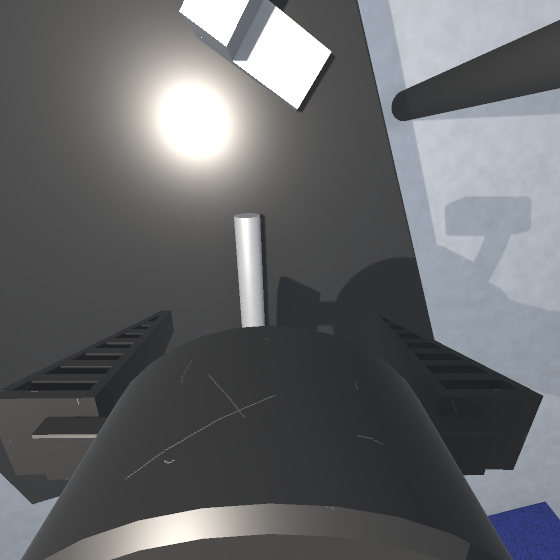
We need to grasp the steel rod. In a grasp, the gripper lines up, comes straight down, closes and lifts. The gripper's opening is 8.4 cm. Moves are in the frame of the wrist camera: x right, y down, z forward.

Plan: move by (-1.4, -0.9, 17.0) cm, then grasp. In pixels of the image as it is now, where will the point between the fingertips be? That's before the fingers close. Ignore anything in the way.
(261, 288)

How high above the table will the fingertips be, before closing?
0.2 cm

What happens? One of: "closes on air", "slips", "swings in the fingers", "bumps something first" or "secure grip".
secure grip

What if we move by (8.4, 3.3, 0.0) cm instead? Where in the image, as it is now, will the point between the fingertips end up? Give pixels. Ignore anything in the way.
(467, 397)

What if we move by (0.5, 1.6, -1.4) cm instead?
(282, 365)

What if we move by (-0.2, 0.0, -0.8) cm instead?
(265, 322)

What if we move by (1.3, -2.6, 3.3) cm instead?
(297, 264)

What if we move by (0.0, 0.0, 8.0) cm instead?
(274, 306)

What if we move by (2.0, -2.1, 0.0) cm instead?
(316, 272)

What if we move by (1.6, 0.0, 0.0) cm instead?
(307, 321)

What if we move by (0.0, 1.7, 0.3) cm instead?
(271, 359)
